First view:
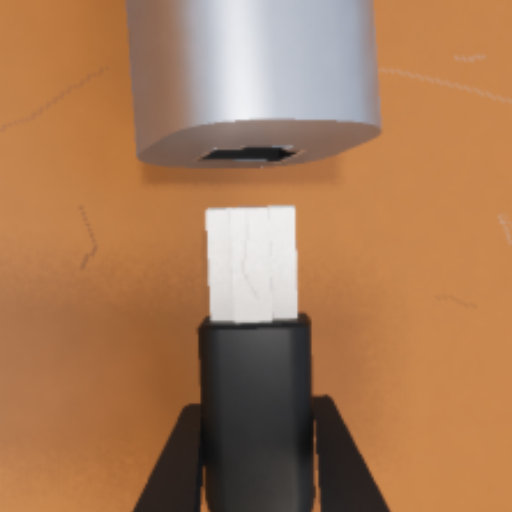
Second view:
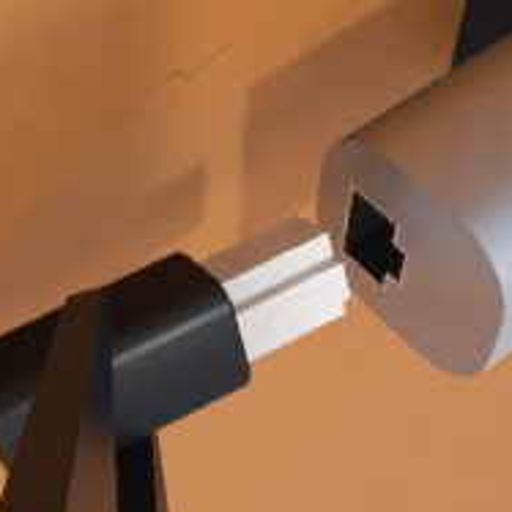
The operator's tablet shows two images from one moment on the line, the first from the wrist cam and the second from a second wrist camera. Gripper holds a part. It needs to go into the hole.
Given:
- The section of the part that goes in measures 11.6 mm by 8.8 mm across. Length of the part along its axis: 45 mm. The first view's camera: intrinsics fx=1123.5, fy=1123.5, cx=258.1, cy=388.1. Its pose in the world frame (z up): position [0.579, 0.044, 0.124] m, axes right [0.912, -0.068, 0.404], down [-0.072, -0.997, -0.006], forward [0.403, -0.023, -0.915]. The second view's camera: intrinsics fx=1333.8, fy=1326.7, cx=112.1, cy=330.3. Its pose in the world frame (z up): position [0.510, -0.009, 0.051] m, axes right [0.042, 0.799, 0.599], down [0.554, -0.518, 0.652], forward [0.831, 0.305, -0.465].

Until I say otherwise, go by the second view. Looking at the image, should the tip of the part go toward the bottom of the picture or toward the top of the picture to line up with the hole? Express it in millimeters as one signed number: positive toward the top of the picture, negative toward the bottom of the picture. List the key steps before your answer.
Tip at (323, 263), hole at (368, 238)
Gap along the axis ≈ 6.8 mm
Pushed straight in, it lands at (364, 235)
Its miss has a component of 4.8 px toward the top of the picture
Scale that way ≈ 8.15 px/mm
Offset = 4.8 / 8.15 = 0.6 mm
So: -0.6
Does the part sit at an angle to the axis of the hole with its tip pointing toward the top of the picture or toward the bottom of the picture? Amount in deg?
down, 7°
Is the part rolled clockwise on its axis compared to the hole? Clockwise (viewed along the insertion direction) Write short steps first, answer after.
Across its tip, its midline runs from (314, 222) to (332, 302)
Matched to the hole, that would run from (326, 234) to (320, 289)
So it's rolled about 26° anticlockwise
So: no
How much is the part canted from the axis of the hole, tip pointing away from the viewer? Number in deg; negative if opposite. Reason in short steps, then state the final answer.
If it were straight, the part would be seen about 63° from end-on
It's seen about 69° from end-on
Its back end leans 69 - 63 = 6° away from the viewer, so its tip points toward the viewer
So: -6
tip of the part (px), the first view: (251, 206)
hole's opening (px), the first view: (249, 155)
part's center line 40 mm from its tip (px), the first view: (261, 495)
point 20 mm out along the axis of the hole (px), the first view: (259, 305)
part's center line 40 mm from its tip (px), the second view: (28, 408)
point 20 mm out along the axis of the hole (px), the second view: (242, 322)
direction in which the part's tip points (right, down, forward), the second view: [0.88, -0.43, 0.20]
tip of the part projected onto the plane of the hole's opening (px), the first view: (247, 156)
